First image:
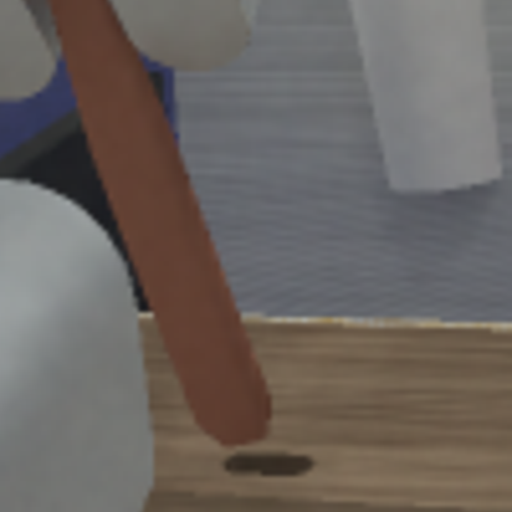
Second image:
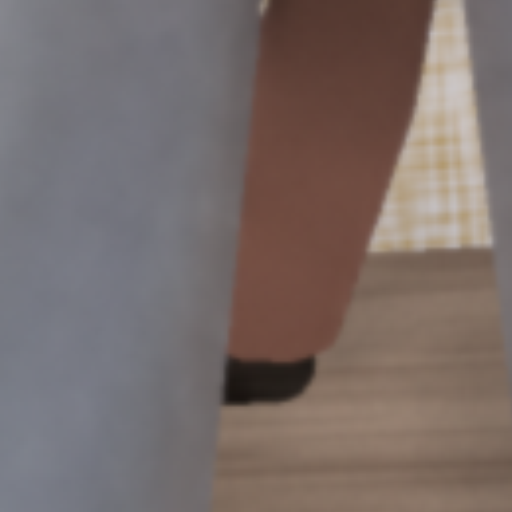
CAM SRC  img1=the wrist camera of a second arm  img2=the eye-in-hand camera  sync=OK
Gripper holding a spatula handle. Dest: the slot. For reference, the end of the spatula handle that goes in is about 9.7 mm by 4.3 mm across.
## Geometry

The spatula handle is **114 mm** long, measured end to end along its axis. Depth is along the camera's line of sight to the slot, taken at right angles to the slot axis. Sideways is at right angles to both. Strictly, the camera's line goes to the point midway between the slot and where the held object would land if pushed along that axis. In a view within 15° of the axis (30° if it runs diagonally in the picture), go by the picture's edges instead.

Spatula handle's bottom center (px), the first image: [245, 440]
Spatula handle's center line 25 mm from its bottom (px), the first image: [168, 241]
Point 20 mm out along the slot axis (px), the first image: [253, 301]
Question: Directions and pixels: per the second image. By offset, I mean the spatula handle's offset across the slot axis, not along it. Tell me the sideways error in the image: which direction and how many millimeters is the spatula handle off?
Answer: Right, 2.3 mm
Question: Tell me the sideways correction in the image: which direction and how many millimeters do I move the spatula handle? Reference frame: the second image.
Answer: Left, 2.3 mm
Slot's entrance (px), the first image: [268, 464]
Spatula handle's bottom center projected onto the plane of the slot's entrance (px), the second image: [273, 357]
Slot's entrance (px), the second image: [241, 366]
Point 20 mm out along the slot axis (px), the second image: [182, 262]
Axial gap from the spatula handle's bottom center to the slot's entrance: 3.2 mm
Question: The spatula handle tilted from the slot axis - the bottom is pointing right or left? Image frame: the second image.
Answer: Left
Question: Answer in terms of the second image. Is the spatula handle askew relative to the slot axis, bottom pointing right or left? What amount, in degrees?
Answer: 14.2° left
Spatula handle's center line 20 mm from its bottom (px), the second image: [295, 224]
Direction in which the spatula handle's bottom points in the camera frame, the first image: [0.27, 0.90, 0.35]
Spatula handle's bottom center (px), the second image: [265, 342]
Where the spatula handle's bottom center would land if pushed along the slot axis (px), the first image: [248, 464]
